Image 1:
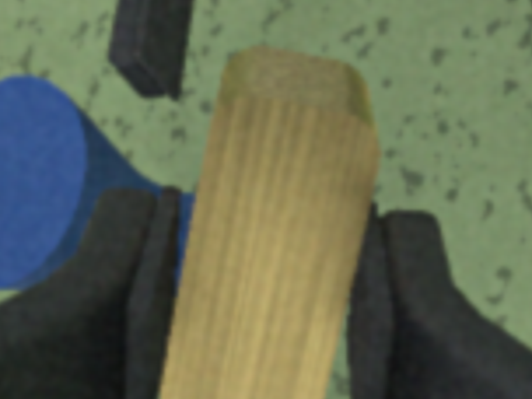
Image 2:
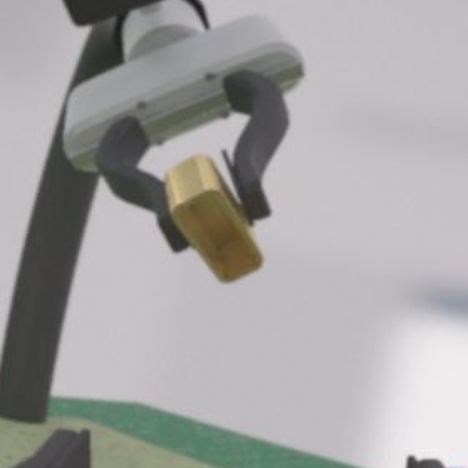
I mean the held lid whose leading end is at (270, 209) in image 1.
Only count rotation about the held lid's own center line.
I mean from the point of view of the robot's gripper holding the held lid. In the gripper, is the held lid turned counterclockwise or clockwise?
clockwise

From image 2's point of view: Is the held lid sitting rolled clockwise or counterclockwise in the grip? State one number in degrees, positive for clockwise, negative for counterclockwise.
-7

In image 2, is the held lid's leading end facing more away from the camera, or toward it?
toward

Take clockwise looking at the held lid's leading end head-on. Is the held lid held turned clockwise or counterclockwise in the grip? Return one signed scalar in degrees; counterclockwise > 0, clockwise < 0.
+7
